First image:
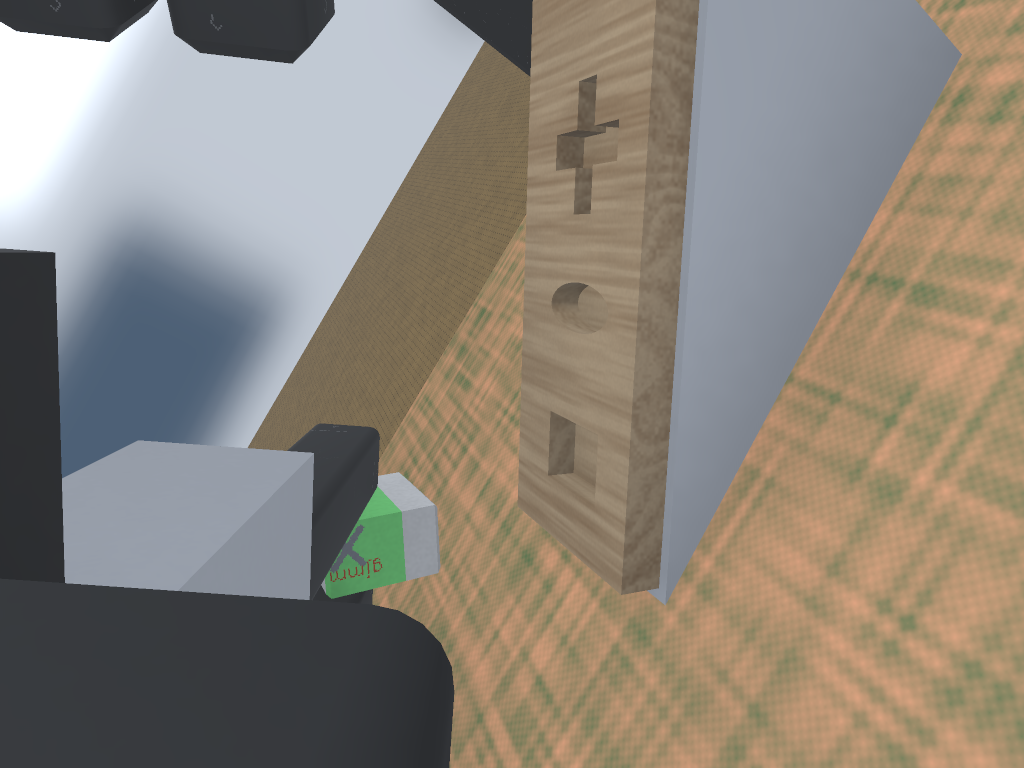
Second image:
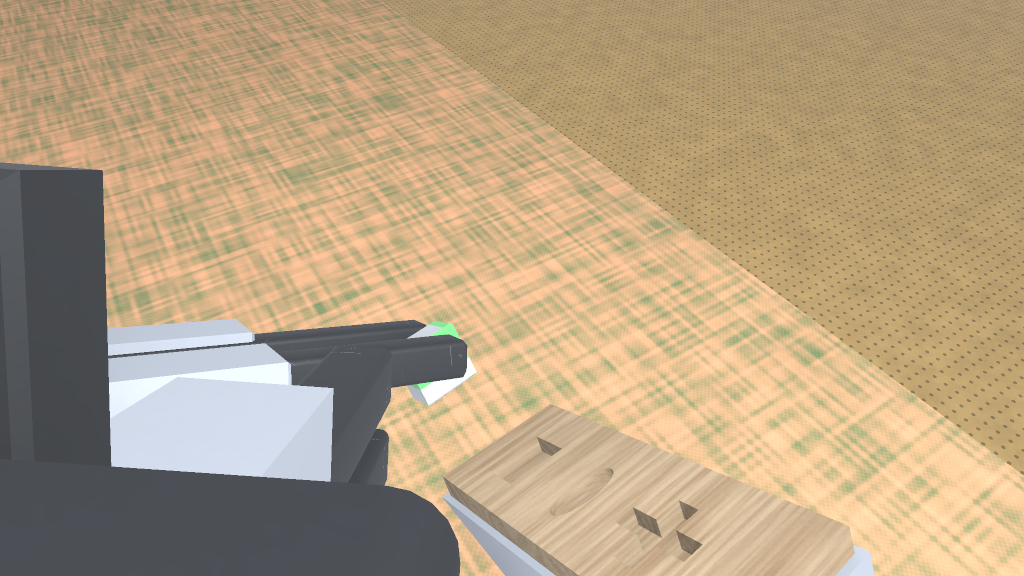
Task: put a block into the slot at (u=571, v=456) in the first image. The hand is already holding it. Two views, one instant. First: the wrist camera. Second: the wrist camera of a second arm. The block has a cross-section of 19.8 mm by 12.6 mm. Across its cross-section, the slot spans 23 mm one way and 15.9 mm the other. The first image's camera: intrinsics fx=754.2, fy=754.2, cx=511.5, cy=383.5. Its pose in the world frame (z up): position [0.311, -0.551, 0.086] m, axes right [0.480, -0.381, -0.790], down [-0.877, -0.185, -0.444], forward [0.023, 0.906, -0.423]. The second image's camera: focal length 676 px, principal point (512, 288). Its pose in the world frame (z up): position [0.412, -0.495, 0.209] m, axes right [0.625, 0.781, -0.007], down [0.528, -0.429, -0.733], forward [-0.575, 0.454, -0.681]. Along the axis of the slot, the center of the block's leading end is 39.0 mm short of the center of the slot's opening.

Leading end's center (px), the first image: (421, 519)
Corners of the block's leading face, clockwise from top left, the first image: (403, 475), (437, 506), (440, 567), (406, 530)
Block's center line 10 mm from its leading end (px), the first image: (368, 530)
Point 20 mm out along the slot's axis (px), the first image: (487, 464)
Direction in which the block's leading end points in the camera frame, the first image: [0.90, -0.12, 0.43]
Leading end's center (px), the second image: (445, 386)
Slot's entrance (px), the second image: (524, 459)
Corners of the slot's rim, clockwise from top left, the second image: (488, 469), (536, 436), (561, 448), (511, 484)
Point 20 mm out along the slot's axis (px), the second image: (507, 412)
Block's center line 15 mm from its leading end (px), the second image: (426, 349)
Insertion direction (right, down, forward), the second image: [0.31, 0.90, 0.31]
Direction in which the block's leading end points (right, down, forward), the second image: [0.40, 0.87, 0.28]
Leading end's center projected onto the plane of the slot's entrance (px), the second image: (483, 480)
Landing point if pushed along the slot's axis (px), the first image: (606, 497)
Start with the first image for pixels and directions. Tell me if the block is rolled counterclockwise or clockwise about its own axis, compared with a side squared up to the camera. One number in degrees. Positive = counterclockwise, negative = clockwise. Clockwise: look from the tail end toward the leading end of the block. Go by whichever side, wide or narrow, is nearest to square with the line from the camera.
-23
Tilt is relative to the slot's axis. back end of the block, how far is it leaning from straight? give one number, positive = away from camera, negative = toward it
-2°
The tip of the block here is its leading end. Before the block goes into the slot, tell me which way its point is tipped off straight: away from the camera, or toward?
Away
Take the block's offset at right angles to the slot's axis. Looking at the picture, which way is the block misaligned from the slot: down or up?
Down
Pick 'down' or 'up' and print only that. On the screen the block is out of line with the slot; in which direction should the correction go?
up
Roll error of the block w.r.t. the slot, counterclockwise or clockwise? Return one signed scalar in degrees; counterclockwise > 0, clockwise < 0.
0
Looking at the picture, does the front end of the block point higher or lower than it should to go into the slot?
higher
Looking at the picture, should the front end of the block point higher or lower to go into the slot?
lower
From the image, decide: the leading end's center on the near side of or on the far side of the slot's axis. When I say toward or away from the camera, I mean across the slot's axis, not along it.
Near side
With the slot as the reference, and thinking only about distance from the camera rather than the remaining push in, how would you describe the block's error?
Closer to the camera than the target
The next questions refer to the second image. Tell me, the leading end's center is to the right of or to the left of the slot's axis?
Left
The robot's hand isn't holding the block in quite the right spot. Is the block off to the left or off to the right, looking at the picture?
It's off to the left.
